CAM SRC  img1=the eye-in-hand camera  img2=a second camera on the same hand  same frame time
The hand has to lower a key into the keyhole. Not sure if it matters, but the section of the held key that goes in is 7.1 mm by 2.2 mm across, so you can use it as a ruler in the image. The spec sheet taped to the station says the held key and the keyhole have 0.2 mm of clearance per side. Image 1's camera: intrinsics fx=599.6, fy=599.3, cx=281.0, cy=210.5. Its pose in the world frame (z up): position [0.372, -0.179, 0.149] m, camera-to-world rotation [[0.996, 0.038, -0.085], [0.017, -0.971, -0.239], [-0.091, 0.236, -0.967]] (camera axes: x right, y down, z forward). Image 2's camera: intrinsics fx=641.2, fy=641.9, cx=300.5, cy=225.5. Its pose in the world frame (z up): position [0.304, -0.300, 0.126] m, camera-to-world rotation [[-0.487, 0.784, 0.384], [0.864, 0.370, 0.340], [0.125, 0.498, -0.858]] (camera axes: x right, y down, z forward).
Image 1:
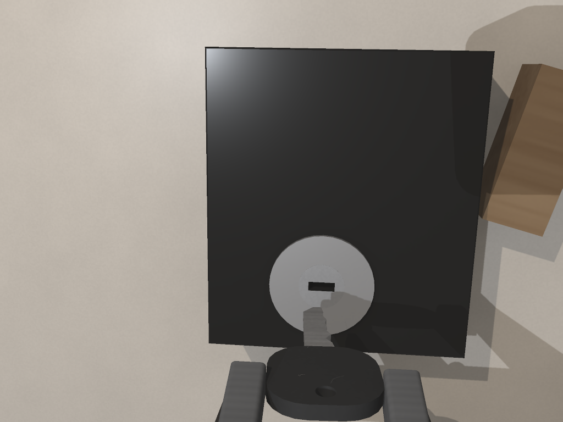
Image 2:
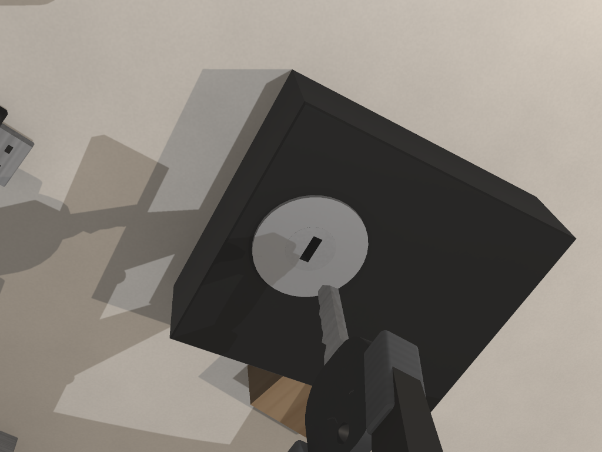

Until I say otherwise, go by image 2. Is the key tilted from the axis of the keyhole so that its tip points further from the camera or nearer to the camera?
nearer
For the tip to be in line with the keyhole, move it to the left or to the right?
left
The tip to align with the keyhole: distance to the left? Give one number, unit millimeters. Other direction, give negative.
1
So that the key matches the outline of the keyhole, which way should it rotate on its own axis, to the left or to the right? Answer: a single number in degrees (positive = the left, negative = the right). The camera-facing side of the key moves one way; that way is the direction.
0
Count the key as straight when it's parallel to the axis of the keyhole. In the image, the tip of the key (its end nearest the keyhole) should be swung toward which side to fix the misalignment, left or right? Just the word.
left
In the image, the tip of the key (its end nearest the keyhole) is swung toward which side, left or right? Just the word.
right
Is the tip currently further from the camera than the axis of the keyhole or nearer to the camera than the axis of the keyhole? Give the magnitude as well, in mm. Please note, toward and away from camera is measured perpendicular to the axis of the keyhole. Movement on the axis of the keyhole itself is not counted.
0 mm
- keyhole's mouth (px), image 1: [321, 286]
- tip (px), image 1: [316, 311]
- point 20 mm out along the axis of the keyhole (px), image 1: [319, 315]
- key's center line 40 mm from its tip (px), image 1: [325, 397]
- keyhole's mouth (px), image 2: [310, 249]
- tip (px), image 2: [324, 289]
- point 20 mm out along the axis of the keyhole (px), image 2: [323, 296]
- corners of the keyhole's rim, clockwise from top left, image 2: [313, 236], [322, 239], [308, 262], [299, 258]
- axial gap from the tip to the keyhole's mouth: 18 mm
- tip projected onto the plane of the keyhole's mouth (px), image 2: [313, 247]
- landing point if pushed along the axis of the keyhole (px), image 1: [319, 285]
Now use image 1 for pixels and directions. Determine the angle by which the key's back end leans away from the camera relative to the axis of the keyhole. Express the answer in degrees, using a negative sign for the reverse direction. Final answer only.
0
